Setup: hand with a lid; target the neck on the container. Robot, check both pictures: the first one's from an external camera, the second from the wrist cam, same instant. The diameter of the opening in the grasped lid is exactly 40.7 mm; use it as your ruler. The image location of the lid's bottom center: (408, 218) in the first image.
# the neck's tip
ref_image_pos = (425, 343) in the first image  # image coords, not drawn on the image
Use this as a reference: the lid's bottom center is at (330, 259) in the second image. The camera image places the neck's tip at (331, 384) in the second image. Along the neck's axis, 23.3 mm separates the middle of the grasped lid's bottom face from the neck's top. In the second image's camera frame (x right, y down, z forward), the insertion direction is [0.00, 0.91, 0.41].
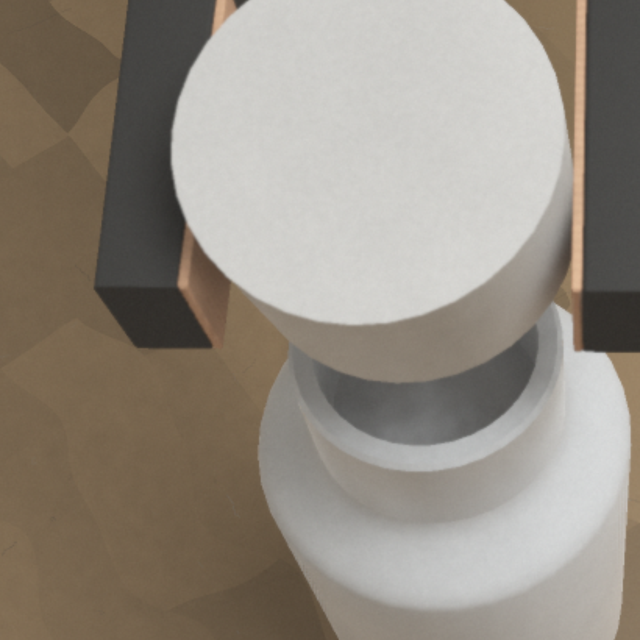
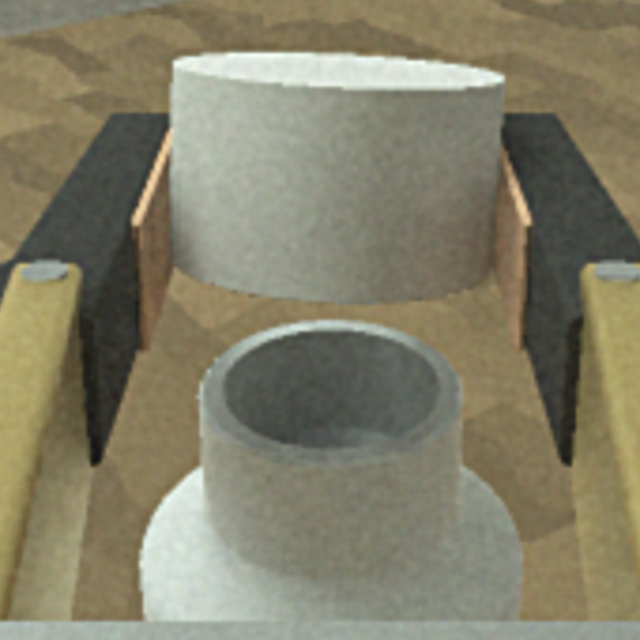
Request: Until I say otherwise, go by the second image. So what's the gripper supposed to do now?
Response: Swing the lid's top 3 degrees left and 13 degrees to the near side, pivoting on its bottom. Move the lid 5.3 mm to the far side. Then push it straight on.
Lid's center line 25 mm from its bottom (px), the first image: (368, 137)
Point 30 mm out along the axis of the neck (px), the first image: (399, 223)
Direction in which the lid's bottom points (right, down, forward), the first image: [0.04, 0.22, 0.97]
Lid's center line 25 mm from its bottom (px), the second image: (338, 75)
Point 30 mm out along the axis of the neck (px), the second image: (330, 198)
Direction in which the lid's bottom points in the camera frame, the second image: [-0.05, 0.98, 0.19]
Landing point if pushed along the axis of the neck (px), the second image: (330, 404)
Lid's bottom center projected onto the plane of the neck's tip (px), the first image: (427, 310)
